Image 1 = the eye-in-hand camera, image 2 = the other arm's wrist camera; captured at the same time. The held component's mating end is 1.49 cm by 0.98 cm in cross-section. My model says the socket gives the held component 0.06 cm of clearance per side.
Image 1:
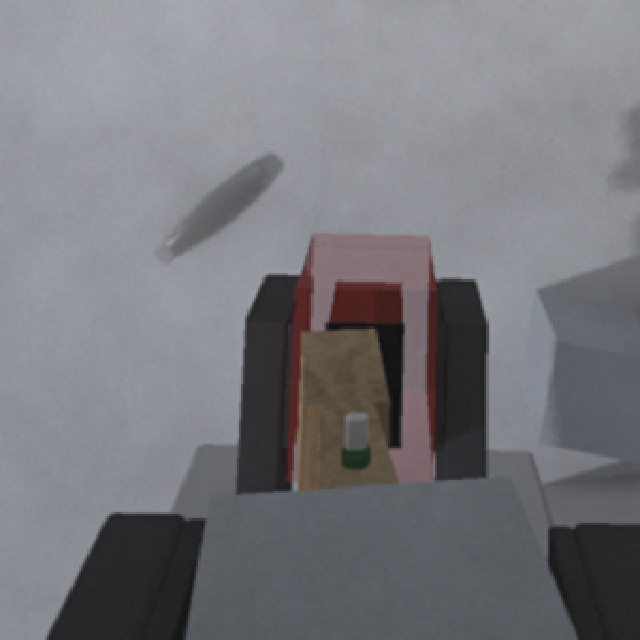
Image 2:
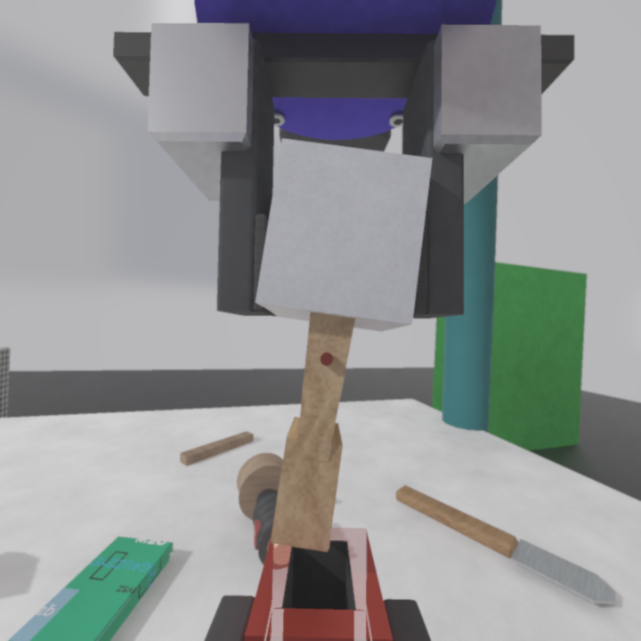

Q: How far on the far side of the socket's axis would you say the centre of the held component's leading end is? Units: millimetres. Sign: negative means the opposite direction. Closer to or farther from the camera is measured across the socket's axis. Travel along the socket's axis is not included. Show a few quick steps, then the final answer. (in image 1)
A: Image 1: tip at [336, 387], socket at [363, 384]
Image 2: tip at [302, 522], socket at [319, 569]
Let g be the gap along the axis, d the offset away from image 1's camera, and s the offset to the right in image 1
s ≈ -3.7 mm
In image 1 it looks 0.5 mm out along the axis: 0.46 g + 0.89 d + 0.03 s = 0.5
In image 2 it looks 6.8 mm out along the axis: 0.82 g - 0.57 d - 0.05 s = 6.8
Solving: g = 6.3 mm, d = -2.6 mm
=> -2.6
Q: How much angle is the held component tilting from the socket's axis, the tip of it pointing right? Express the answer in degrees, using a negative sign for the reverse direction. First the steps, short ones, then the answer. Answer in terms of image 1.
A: Tip at [336, 387]
30 mm back along its center line: [351, 566]
If it were straight, that would be at [310, 566]
The difference has a component of 40.4 px right
At about 10.6 px/mm, that's 40.4 / 10.6 = 3.8 mm
Its rear end leans asin(3.8 / 30) = 7° that way, so its tip points left
=> -7
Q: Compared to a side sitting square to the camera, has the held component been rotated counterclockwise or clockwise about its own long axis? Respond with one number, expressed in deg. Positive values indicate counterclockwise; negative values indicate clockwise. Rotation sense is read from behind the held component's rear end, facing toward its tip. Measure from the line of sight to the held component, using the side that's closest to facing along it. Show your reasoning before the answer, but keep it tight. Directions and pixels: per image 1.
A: Across its tip, its midline runs from [301, 388] to [371, 385]
Square to the camera, that would run from [301, 393] to [370, 380]
So it's rolled about 7° clockwise
=> -7
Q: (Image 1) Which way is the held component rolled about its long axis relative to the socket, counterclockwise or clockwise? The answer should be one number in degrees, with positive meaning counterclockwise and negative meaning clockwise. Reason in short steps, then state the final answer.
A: Across its tip, its midline runs from [301, 388] to [371, 385]
Matched to the socket, that would run from [301, 388] to [371, 385]
So it's rolled about 0°
=> 0
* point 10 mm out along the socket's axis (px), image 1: [359, 428]
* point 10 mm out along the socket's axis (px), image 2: [320, 511]
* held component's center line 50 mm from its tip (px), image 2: [338, 269]
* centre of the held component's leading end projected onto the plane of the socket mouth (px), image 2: [301, 557]
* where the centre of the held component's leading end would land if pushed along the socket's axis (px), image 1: [340, 362]
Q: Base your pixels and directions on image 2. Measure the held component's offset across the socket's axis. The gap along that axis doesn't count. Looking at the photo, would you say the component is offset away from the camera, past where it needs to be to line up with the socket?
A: Yes
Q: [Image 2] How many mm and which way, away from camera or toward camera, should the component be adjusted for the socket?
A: 3.0 mm toward the camera.
